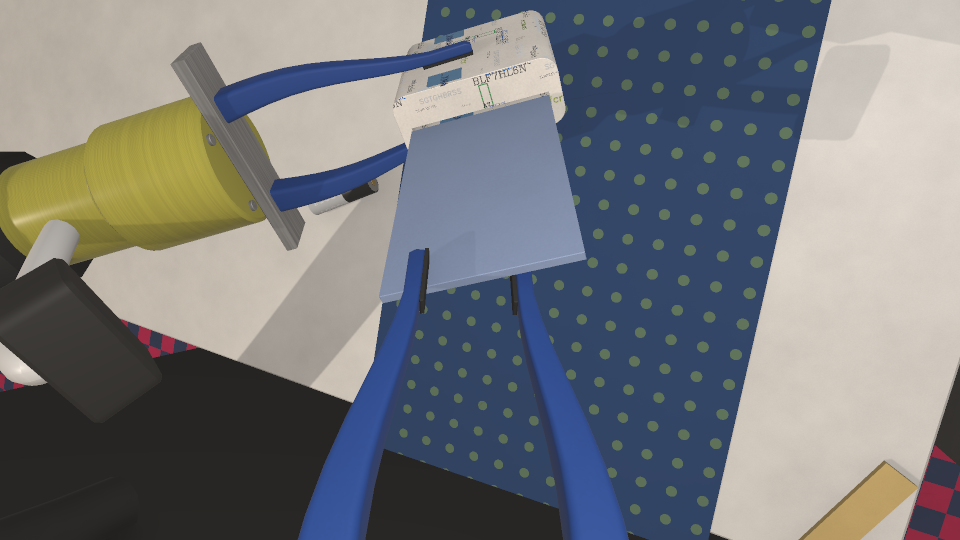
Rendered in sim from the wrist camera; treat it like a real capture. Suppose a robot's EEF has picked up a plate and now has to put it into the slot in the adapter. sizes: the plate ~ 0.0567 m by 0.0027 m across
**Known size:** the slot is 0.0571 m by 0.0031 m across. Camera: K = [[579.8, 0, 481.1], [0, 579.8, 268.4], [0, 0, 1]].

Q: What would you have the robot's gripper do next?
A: It's lined up and straight, so slide it straight in.
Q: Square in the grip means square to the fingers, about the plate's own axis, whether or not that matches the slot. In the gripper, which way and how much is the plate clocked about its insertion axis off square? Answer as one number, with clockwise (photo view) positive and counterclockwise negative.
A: -17°
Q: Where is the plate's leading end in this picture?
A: [479, 116]
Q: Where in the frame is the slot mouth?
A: [479, 113]
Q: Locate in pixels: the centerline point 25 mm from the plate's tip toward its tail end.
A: [480, 146]
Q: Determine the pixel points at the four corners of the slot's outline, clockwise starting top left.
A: [411, 128], [548, 91], [550, 98], [414, 135]
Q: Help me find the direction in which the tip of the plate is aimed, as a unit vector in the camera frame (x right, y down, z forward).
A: [0.00, -0.64, 0.77]
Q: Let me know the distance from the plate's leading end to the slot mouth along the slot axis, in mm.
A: 2
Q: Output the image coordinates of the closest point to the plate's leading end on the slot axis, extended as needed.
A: [479, 116]
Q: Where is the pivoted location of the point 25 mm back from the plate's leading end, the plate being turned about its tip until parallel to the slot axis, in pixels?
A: [480, 145]
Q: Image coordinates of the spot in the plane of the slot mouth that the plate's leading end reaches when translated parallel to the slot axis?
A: [479, 113]
